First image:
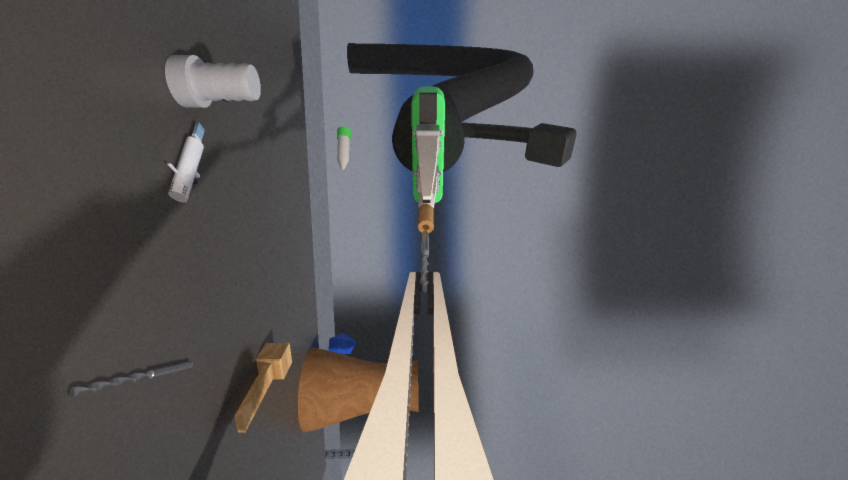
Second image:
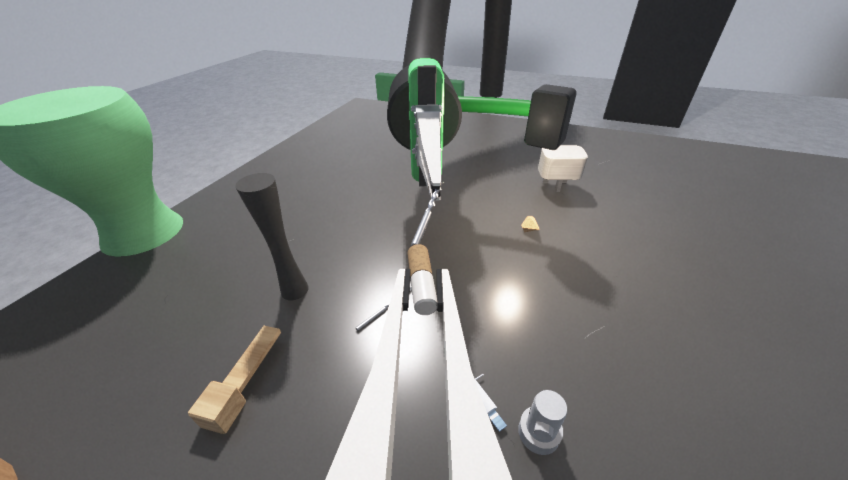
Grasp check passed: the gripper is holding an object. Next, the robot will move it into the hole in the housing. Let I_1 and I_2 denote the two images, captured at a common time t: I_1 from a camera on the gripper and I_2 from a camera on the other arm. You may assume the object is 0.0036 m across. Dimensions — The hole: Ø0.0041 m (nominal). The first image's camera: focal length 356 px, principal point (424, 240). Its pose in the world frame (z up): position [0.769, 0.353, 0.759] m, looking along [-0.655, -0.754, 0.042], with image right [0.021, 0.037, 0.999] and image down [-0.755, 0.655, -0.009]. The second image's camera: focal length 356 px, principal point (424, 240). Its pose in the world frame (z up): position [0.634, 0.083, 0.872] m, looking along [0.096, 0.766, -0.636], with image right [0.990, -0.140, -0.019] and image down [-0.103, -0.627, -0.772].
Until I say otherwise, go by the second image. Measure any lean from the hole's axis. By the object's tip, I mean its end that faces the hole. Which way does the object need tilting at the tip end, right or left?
Right

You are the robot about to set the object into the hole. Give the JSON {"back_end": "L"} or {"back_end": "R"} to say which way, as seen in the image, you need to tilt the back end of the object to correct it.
{"back_end": "L"}

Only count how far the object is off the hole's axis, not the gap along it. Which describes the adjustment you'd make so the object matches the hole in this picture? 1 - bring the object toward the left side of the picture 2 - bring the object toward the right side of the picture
2

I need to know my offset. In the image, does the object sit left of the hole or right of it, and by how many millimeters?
Left of it, 1.2 mm
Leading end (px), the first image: (425, 233)
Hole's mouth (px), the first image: (425, 227)
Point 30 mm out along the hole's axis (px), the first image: (424, 264)
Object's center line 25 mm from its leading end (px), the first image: (425, 250)
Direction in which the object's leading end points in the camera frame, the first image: [0.01, -0.34, 0.94]
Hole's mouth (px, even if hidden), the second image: (417, 252)
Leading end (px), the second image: (414, 246)
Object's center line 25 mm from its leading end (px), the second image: (426, 217)
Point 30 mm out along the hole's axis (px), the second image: (412, 215)
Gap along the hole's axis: 4.1 mm
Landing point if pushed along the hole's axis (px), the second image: (415, 252)
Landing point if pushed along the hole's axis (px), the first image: (425, 229)
